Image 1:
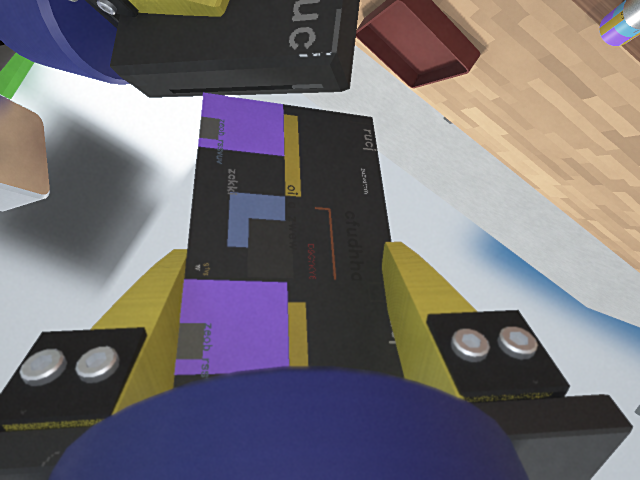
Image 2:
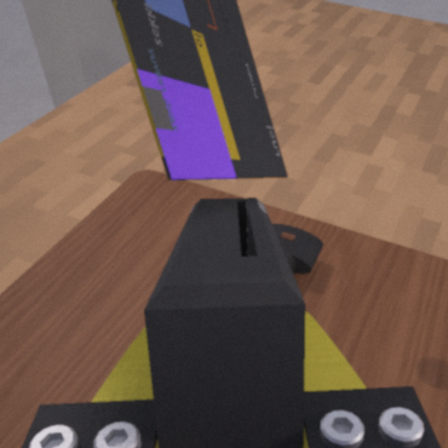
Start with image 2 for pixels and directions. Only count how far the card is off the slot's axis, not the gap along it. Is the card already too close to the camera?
No
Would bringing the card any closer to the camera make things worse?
No
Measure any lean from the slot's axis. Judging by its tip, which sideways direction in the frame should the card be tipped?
Left
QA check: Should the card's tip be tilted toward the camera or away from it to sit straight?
The tip should be tilted 14° away from the camera.
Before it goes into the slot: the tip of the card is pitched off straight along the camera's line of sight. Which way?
Toward the lens
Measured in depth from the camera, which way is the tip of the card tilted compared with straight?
Toward the camera
